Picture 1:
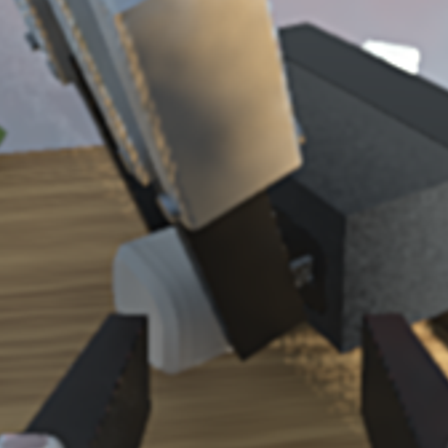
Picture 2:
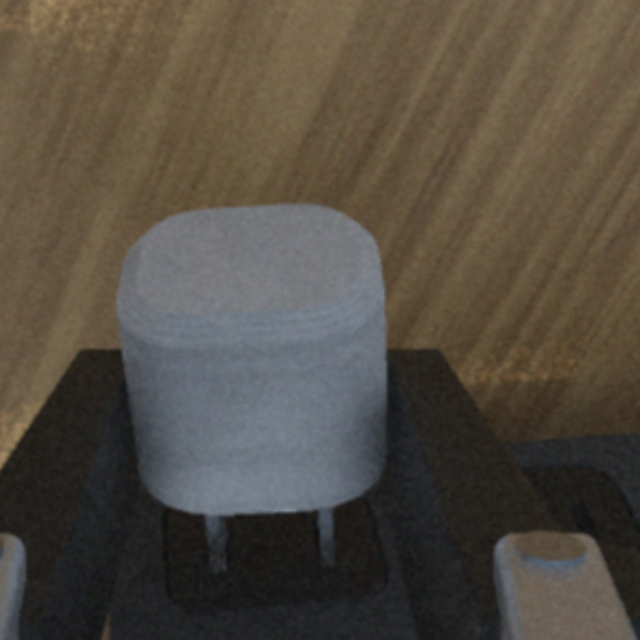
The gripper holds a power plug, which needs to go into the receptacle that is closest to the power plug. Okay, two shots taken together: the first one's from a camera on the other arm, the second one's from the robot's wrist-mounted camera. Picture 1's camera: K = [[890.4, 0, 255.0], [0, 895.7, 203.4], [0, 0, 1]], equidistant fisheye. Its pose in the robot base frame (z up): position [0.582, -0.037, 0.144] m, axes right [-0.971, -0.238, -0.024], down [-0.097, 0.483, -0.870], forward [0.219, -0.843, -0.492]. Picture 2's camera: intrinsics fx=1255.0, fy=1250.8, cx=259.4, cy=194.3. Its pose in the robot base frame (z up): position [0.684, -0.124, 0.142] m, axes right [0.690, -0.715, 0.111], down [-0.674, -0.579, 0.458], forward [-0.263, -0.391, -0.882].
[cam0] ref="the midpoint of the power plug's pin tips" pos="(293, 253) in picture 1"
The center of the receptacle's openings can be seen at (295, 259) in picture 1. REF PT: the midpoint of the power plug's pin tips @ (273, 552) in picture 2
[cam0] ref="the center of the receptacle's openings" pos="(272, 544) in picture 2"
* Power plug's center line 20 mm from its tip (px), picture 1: (221, 281)
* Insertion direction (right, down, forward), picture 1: [0.86, -0.27, 0.43]
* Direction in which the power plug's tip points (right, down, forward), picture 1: [0.83, -0.28, 0.49]
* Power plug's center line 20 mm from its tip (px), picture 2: (261, 418)
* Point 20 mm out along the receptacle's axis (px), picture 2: (272, 409)
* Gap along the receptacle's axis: 0.6 mm
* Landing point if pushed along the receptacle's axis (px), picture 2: (273, 556)
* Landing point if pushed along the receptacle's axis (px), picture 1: (296, 252)
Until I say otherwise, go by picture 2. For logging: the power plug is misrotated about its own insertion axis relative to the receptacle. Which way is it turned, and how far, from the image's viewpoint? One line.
clockwise 6 degrees
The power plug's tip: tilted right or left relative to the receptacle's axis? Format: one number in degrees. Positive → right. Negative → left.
4
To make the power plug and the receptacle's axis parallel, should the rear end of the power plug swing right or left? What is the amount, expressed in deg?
4 degrees right
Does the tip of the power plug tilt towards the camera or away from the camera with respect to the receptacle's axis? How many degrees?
1 degree away
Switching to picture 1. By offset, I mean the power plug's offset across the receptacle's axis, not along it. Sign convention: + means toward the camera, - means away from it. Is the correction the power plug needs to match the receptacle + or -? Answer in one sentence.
The correction is -.
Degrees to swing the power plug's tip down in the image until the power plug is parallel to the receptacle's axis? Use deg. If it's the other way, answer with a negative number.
2
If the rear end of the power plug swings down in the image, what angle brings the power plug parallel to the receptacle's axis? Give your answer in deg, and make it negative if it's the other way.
-2
